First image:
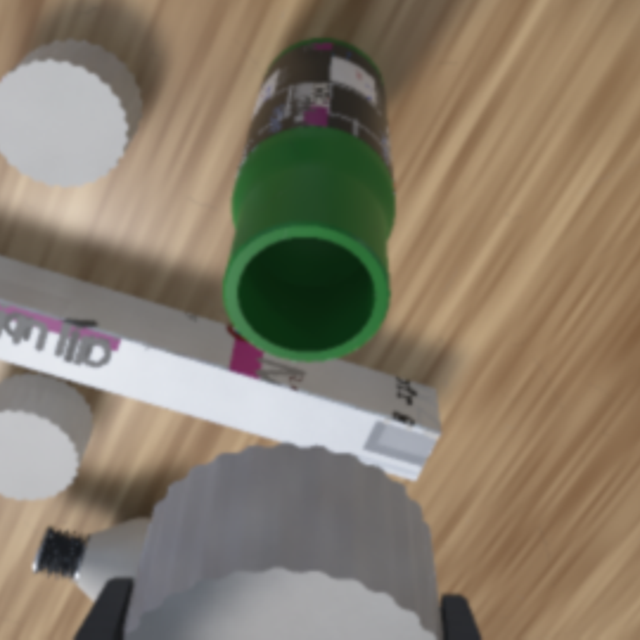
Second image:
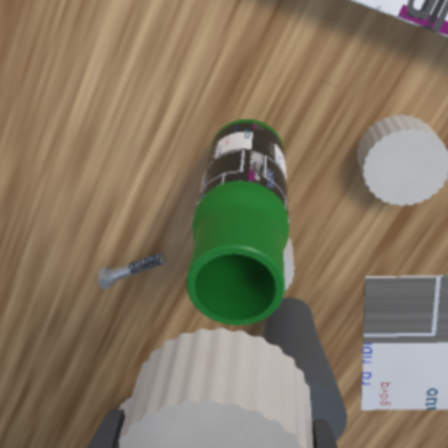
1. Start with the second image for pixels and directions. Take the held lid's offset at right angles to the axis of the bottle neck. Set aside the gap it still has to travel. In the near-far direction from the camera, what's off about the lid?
It's too near the camera.
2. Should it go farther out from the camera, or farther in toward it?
Farther out from the camera, 7.4 mm.
